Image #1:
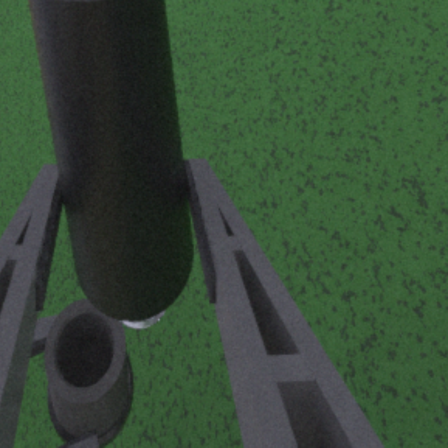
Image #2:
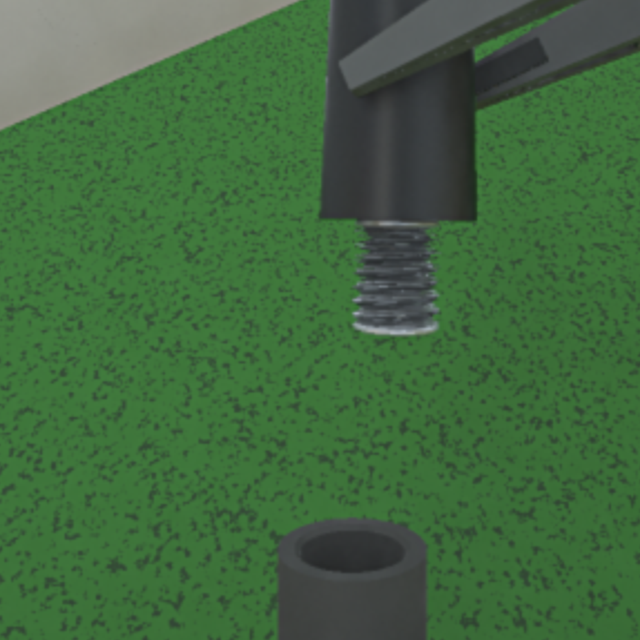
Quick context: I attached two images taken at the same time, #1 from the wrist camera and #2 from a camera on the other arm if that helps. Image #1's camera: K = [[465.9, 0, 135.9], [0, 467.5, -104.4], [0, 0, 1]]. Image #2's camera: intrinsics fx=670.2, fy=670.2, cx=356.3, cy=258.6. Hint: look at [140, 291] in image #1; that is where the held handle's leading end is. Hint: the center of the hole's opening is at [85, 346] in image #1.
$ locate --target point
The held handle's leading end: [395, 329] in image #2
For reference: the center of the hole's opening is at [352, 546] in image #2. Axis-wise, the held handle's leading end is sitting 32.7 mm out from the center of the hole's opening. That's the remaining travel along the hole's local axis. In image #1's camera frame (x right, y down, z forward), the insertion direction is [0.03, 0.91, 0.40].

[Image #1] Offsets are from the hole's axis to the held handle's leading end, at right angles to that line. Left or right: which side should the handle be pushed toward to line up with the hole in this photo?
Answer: left
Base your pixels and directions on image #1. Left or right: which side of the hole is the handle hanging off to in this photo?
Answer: right
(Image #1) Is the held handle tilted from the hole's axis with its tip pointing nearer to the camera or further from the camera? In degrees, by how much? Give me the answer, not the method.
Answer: 1.3° further
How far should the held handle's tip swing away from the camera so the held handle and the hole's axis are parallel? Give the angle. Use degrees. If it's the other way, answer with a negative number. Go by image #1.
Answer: -1.3
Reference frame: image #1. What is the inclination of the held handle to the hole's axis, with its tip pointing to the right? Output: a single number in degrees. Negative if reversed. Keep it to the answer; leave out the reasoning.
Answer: +3.1
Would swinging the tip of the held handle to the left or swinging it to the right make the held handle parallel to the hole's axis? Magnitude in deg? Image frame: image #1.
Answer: 3.1° left
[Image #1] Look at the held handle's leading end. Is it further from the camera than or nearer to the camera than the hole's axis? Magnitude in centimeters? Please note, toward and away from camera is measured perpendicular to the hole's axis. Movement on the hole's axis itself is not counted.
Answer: 0.6 cm nearer
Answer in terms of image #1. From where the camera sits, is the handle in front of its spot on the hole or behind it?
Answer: in front
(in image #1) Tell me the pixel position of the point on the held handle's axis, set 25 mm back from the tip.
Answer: [131, 234]
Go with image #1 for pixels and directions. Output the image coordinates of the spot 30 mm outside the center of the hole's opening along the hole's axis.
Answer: [76, 286]
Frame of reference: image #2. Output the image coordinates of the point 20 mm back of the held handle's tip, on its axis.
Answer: [397, 219]
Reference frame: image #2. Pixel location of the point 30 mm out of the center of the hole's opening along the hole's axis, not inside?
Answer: [352, 356]
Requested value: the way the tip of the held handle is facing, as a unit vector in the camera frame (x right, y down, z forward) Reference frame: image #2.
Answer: [-0.01, 1.00, 0.05]
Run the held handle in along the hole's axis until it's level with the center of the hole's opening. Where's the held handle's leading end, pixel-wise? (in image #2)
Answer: [395, 510]
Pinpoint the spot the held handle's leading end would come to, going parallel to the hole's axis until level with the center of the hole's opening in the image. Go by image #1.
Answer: [143, 358]
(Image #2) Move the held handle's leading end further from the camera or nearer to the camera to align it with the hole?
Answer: Nearer
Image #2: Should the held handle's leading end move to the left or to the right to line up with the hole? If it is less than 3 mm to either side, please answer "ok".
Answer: Left
